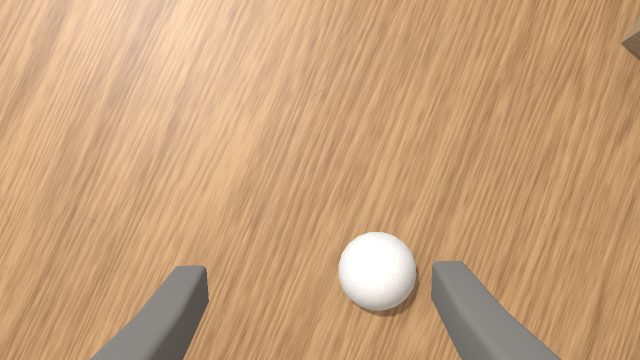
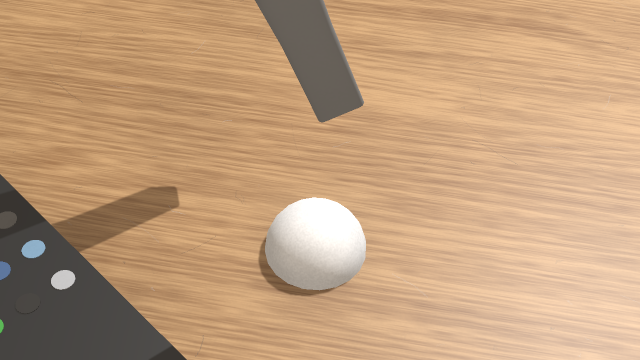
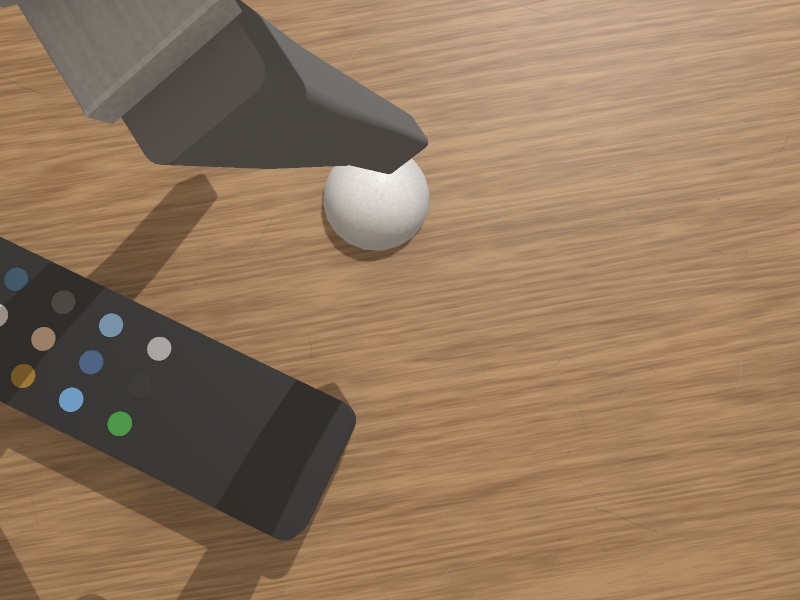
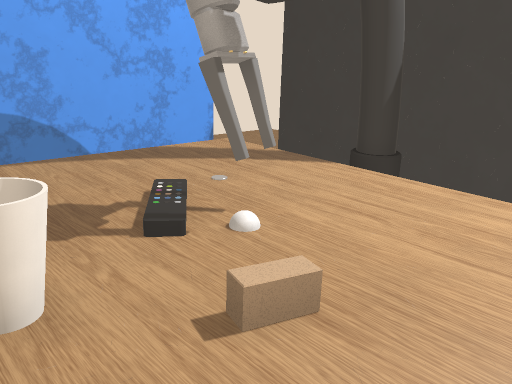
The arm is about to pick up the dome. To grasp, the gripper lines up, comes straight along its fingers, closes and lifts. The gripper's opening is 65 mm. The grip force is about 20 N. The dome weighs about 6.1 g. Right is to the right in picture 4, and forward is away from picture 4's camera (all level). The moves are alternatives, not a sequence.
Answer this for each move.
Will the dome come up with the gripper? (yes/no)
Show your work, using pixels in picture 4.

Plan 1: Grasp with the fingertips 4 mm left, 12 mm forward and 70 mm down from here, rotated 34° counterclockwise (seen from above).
Open fingertips: [247, 201] and [256, 219]
Their height above the table: 7 mm
Way in: a finger hits the dome at [248, 212].
Answer: no

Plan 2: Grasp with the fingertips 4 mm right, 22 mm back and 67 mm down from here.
Open fingertips: [246, 228] and [270, 209]
Their height above the table: 9 mm
Way in: clear.
The fingers overlap it by 10 mm from their tips.
They meet a corner or a slope.
That's too steep for friction to hold.
Answer: no
